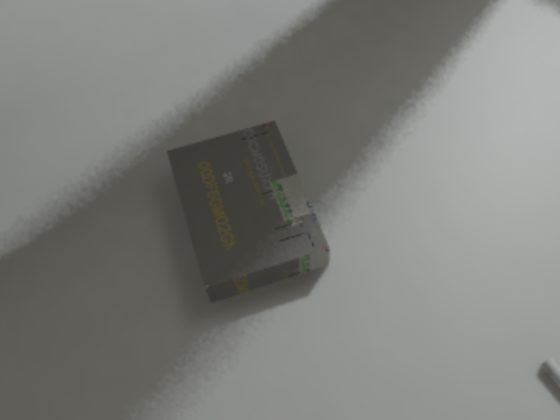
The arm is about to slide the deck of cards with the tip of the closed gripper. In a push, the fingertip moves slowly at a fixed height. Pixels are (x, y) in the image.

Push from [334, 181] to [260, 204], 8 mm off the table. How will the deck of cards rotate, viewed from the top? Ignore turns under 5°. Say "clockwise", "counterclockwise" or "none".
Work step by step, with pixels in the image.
In the image, it goes mostly left.
The center of mass is at [245, 205].
The push's line passes through the center of mass.
Pushing left, through the center of mass, slides it with almost no turn.
Answer: none
